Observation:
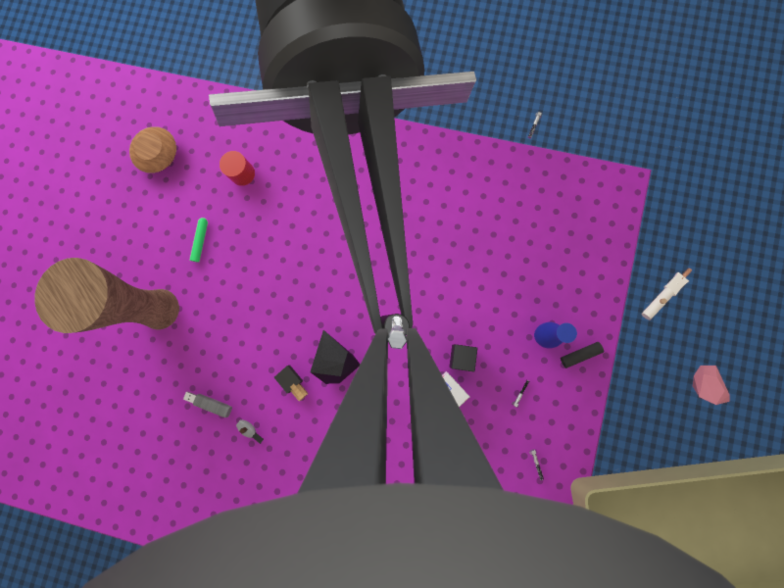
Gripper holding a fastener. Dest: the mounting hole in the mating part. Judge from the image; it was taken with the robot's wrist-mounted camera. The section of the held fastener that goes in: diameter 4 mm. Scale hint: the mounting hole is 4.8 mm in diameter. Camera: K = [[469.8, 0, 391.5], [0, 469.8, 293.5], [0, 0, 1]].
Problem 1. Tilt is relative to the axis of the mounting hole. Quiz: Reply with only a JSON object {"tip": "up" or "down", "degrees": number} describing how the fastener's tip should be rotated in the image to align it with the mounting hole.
{"tip": "down", "degrees": 13}
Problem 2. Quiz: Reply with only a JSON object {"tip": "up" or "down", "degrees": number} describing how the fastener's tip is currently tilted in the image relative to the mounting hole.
{"tip": "up", "degrees": 13}
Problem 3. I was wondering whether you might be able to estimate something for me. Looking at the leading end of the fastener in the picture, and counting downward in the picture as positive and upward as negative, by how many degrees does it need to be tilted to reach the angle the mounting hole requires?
+13°
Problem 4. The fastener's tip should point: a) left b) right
a
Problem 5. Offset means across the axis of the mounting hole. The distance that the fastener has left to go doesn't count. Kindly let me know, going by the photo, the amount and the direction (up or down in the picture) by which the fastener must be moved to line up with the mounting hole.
Down, 2.3 mm
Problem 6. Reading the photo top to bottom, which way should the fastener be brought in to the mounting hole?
Toward the bottom
